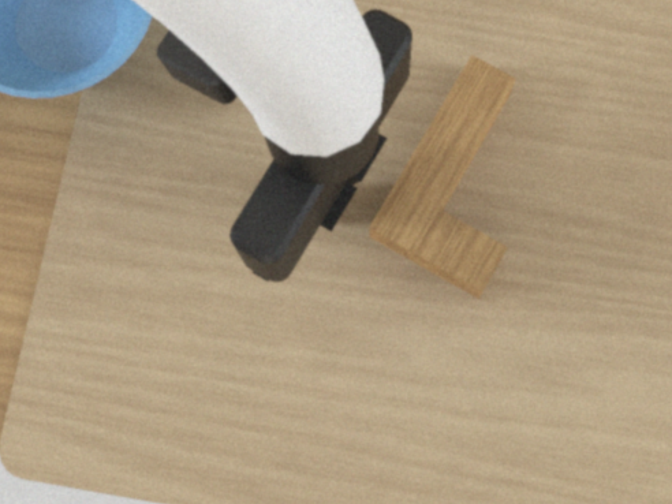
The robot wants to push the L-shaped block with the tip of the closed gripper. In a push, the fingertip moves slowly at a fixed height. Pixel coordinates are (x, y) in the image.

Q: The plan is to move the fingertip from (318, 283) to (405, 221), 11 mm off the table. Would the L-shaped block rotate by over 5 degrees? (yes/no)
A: no
